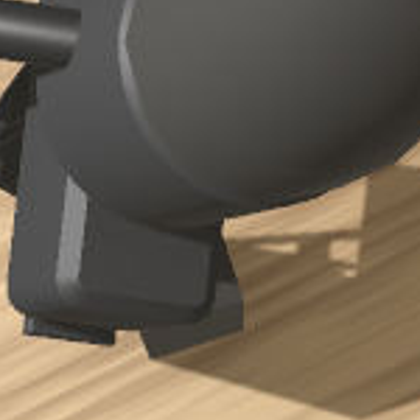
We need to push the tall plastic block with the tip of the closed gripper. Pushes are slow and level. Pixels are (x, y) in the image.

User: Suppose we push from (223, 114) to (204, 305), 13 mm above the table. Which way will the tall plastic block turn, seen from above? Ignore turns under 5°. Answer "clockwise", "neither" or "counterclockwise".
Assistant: clockwise
